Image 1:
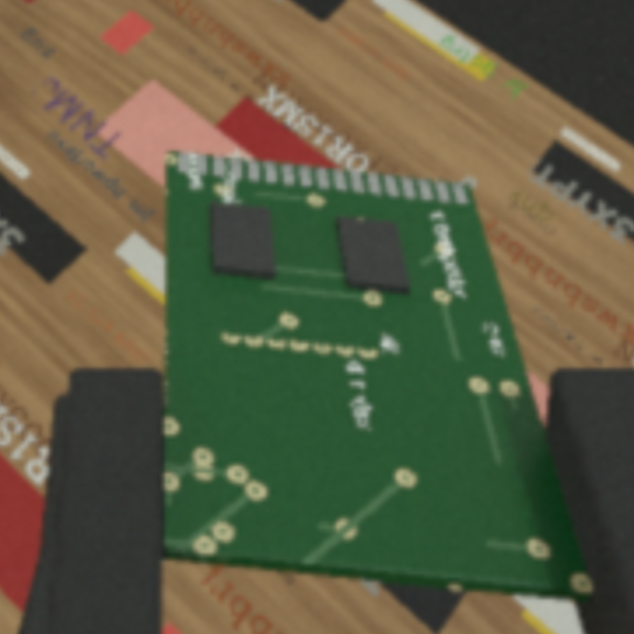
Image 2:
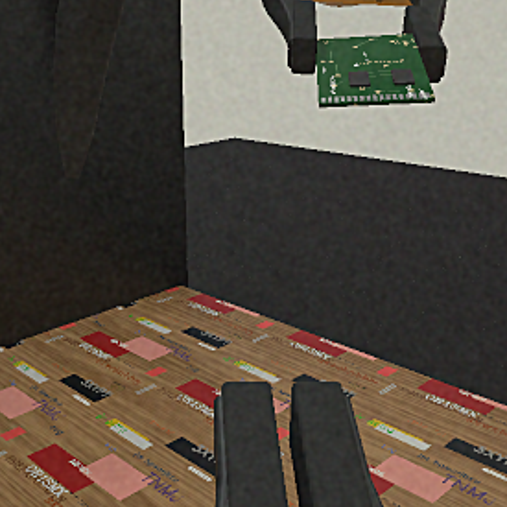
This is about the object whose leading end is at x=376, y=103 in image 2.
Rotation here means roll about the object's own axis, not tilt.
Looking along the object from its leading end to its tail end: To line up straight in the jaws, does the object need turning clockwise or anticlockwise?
clockwise

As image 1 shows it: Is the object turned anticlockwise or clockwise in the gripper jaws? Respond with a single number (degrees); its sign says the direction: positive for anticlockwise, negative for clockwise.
-8

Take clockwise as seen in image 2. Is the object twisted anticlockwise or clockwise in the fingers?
anticlockwise

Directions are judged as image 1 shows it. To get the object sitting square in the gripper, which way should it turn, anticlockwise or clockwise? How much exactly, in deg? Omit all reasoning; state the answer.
8 degrees anticlockwise
